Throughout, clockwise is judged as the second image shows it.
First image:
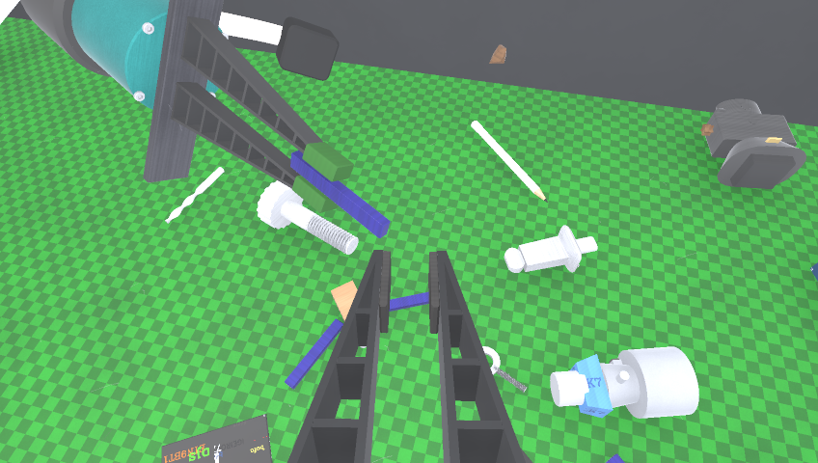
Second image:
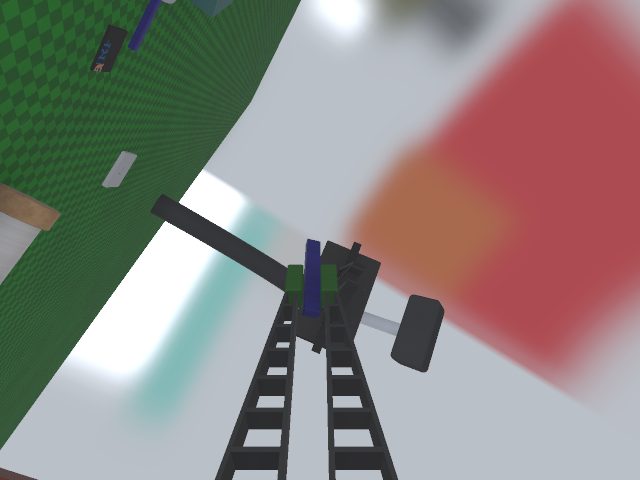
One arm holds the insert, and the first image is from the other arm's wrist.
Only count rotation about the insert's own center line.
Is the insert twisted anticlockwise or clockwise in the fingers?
clockwise
